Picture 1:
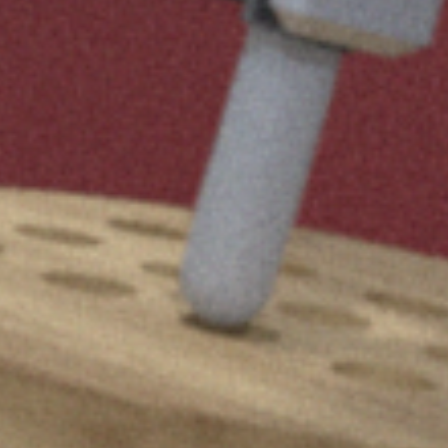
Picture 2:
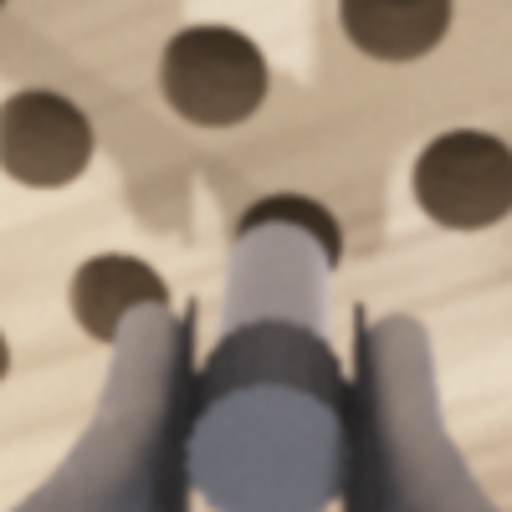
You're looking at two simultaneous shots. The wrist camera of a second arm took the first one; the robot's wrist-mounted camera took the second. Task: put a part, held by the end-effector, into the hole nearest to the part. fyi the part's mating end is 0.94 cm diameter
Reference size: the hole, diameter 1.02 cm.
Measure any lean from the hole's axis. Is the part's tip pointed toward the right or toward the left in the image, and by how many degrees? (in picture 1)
Toward the left, 7.0°

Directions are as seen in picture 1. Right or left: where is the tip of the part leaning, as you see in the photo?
left

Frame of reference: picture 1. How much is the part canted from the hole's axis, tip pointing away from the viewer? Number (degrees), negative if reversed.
0.6

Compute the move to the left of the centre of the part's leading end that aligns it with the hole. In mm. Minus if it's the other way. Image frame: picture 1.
-2
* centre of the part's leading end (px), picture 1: x=213, y=322
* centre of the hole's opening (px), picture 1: x=229, y=327
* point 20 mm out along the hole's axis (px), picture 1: x=264, y=123
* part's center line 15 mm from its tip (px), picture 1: x=257, y=173
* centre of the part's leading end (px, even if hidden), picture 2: x=278, y=257
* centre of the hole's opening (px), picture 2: x=288, y=242
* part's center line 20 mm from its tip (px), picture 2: x=274, y=342
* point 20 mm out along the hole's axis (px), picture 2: x=266, y=346
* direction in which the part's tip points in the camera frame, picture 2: [0.07, -0.23, 0.97]
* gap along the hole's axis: 0 mm
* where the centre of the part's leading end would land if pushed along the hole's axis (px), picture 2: x=278, y=255
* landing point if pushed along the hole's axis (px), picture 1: x=212, y=324
